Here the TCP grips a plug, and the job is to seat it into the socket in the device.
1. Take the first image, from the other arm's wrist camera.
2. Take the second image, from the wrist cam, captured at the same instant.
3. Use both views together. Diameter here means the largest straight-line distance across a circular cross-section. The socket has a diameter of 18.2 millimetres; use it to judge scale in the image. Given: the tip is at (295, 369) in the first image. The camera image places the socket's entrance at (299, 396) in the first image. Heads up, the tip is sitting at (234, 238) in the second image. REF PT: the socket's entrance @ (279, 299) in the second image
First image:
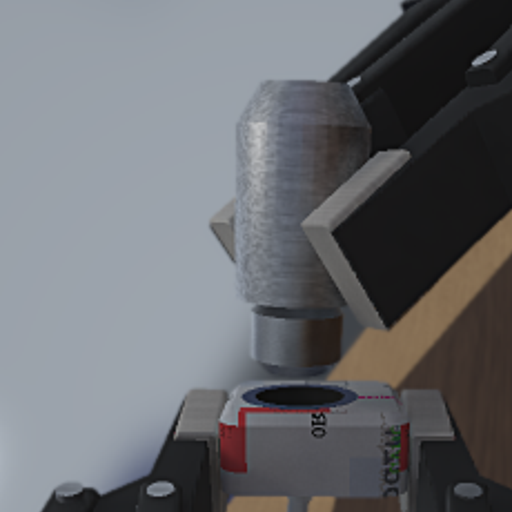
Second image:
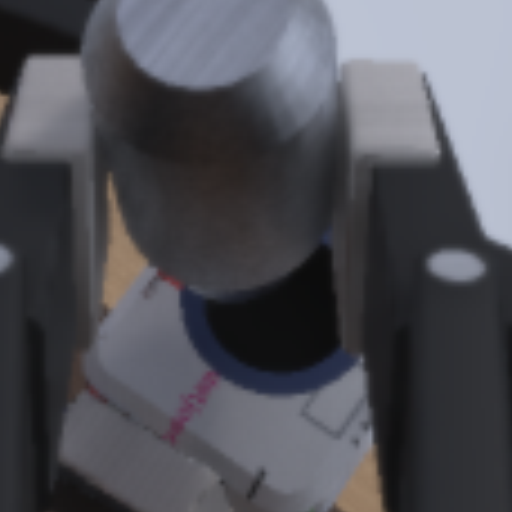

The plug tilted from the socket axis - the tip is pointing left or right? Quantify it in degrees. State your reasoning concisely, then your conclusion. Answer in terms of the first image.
Tip at (295, 369)
50 mm back along its center line: (305, 92)
If it were straight, that would be at (294, 93)
The difference has a component of 10.7 px right
At about 5.65 px/mm, that's 10.7 / 5.65 = 1.9 mm
Its rear end leans asin(1.9 / 50) = 2° that way, so its tip points left
Answer: left, 2 deg
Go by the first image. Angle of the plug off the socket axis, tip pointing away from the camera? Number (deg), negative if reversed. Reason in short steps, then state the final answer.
If it were straight, the plug would be seen about 79° from end-on
It's seen about 76° from end-on
Its rear end leans 79 - 76 = 3° closer to the camera, so its tip points farther from the camera
Answer: 3
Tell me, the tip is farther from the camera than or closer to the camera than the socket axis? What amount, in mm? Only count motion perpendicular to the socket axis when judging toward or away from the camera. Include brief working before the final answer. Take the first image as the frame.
The first image: tip at (295, 369), socket at (299, 396)
The second image: tip at (234, 238), socket at (279, 299)
Let g be the gap along the axis, d the offset away from the first image's camera, and s the offset to the right in the first image
s ≈ -0.9 mm
In the first image it looks 5.2 mm out along the axis: 0.98 g + 0.22 d = 5.2
In the second image it looks -6.0 mm across the axis (right is positive): 0.88 d - 0.47 s = -6.0
Solving: g = 6.9 mm, d = -7.3 mm
Answer: closer, 7.3 mm
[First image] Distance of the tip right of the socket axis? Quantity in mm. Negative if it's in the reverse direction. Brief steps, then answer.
Tip at (295, 369), socket at (299, 396)
Gap along the axis ≈ 7.0 mm
Pushed straight in, it lands at (295, 404)
Its miss has a component of 4.4 px left
Scale that way ≈ 5.01 px/mm
Offset = 4.4 / 5.01 = 0.9 mm
Answer: -0.9
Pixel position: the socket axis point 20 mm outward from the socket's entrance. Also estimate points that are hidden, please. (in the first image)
(299, 297)
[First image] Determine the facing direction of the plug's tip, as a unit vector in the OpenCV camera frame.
[-0.04, 0.95, 0.30]
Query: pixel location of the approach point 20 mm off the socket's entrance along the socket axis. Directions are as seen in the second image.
(286, 231)
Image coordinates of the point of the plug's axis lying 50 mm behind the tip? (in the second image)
(204, 19)
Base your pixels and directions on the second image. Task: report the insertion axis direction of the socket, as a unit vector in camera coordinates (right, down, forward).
[0.00, 0.47, 0.88]
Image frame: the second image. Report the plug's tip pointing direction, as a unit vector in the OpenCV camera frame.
[0.07, 0.47, 0.88]
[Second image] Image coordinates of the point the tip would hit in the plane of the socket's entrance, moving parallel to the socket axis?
(233, 261)
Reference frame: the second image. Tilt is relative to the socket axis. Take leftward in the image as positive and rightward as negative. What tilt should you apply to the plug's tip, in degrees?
4°
